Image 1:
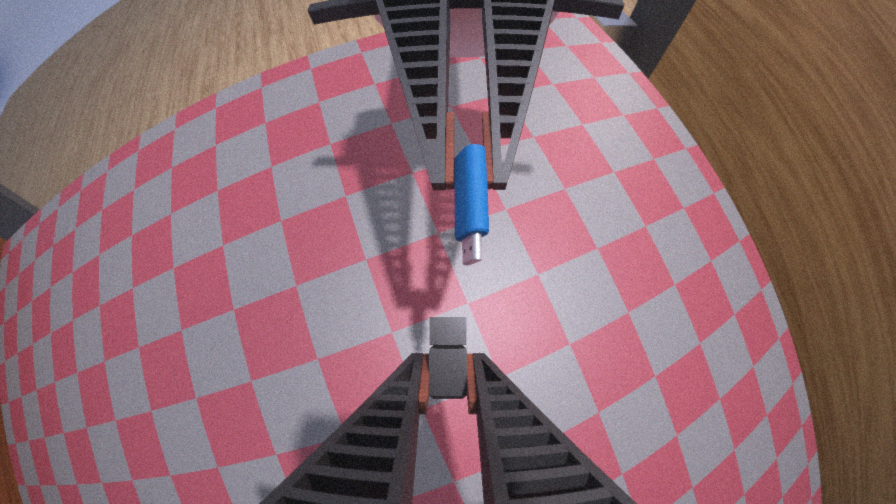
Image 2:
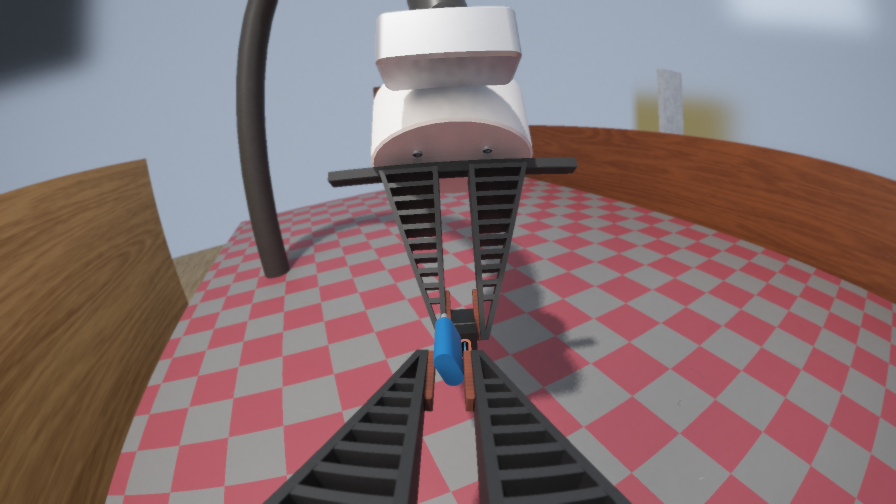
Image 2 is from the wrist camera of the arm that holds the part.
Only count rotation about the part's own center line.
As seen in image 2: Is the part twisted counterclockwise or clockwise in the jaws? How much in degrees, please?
27° counterclockwise
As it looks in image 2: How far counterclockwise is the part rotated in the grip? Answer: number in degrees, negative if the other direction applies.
27
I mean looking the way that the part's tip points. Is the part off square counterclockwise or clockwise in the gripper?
Counterclockwise
